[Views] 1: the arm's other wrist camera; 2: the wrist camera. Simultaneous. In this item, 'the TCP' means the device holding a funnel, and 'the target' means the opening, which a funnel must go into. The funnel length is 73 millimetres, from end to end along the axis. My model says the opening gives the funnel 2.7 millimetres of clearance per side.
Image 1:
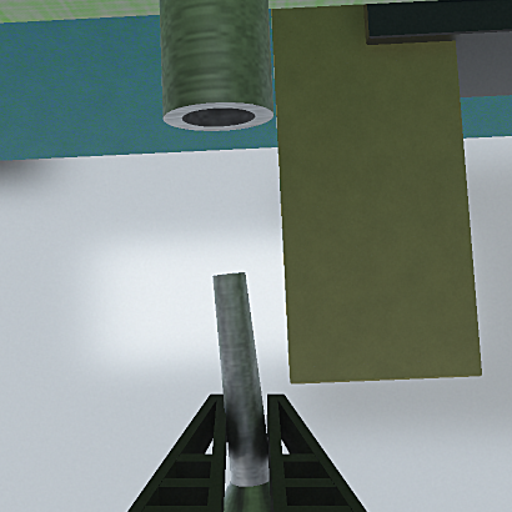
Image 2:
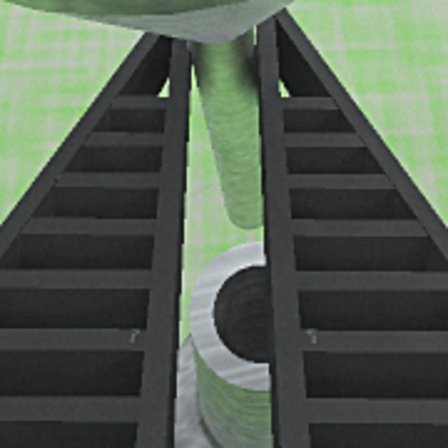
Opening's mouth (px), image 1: [218, 117]
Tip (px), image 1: [228, 274]
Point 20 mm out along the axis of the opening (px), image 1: [223, 238]
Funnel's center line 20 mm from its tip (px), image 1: [242, 398]
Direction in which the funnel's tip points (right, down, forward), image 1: [-0.11, -0.99, 0.05]
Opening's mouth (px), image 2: [261, 312]
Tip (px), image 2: [250, 207]
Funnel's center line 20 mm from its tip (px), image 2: [231, 97]
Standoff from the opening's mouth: 25.8 mm
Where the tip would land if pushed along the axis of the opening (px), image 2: [256, 312]
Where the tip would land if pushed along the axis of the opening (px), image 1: [222, 117]
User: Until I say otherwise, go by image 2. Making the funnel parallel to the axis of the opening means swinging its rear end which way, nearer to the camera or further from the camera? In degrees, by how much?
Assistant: 3° nearer
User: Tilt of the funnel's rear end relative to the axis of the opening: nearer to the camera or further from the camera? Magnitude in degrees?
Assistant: 3° further
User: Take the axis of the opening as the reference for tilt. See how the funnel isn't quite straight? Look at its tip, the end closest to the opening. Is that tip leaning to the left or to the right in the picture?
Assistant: Right
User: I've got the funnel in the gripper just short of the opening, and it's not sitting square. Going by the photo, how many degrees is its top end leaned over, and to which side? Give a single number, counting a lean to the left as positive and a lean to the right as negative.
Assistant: 4°
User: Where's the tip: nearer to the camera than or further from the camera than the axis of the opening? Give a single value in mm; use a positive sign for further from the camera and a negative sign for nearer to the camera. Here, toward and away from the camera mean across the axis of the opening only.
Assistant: 0.0
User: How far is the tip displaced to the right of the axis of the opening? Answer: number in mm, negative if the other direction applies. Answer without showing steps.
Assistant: -0.6
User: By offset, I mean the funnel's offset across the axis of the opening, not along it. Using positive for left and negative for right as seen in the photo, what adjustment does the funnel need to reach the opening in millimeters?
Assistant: -0.6 mm
